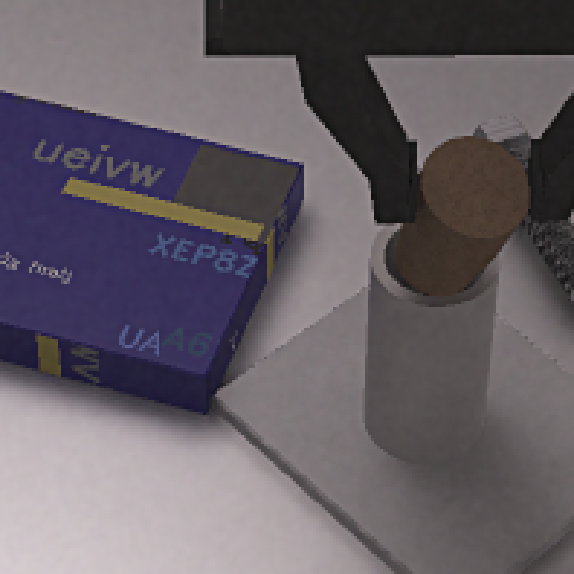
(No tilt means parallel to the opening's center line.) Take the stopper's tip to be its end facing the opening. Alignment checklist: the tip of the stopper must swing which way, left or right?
right
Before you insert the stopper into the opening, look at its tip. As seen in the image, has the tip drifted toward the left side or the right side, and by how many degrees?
The left side, 12 degrees
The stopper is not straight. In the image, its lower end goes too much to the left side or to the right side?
left
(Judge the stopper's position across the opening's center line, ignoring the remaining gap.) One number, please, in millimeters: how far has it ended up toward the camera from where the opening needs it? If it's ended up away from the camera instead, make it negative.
+4.4 mm
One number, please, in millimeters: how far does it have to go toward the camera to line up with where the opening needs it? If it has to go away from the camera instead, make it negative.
-4.4 mm
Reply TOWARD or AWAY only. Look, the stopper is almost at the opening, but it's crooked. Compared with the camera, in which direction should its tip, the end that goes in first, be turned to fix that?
TOWARD
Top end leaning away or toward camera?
toward
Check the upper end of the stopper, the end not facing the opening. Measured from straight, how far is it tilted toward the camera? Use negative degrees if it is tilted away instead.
14°
